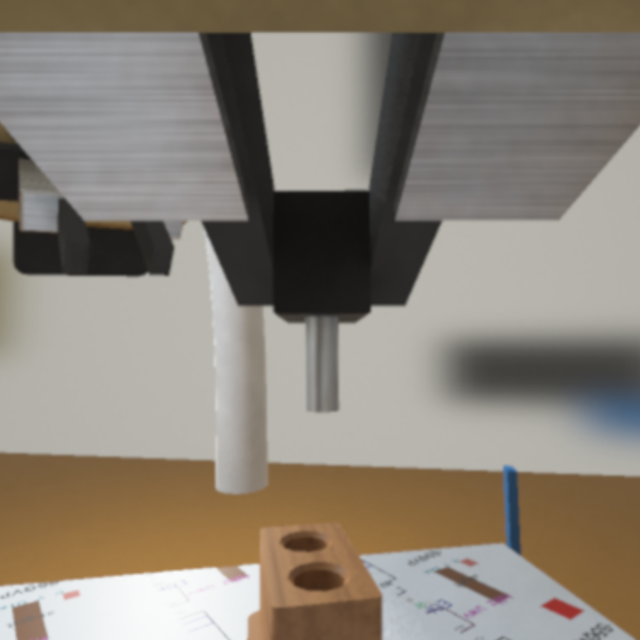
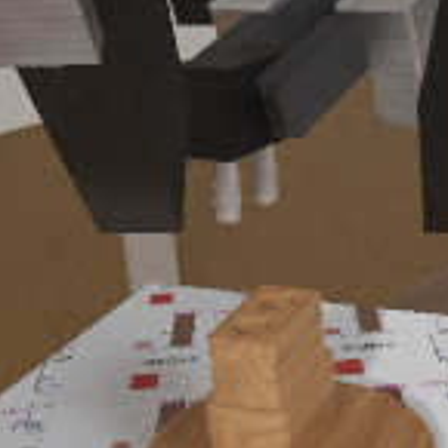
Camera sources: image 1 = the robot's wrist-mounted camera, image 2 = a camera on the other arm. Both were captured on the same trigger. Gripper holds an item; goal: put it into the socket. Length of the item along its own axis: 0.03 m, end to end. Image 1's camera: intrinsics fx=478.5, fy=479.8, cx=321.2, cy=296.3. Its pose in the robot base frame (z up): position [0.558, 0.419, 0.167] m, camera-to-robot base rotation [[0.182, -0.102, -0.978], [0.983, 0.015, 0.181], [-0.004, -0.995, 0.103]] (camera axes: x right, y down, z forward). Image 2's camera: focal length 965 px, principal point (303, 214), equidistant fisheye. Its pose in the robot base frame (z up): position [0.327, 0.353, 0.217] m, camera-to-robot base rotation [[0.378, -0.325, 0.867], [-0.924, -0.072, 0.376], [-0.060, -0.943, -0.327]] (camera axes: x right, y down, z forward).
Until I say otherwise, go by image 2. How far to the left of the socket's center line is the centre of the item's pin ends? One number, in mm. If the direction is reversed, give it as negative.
1.8

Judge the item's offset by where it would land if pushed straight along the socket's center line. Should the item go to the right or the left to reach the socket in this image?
The right

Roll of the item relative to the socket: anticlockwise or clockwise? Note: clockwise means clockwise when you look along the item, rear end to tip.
clockwise
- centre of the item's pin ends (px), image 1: (322, 405)
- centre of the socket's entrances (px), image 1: (311, 556)
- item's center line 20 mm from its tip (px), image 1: (321, 277)
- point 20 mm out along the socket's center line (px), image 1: (311, 419)
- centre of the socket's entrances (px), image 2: (266, 312)
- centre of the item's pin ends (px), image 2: (248, 209)
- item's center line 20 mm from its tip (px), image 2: (240, 108)
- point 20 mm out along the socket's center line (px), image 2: (258, 218)
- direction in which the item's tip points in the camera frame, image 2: [0.06, 0.94, 0.33]
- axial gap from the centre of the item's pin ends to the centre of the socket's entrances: 22.0 mm
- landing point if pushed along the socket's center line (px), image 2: (257, 312)
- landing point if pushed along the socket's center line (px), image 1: (323, 554)

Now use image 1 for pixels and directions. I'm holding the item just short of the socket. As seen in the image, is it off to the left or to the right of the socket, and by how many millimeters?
To the right, 1.7 mm

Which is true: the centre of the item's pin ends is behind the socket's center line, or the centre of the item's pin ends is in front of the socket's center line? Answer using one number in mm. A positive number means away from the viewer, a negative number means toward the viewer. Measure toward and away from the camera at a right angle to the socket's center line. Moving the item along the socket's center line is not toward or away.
0.8
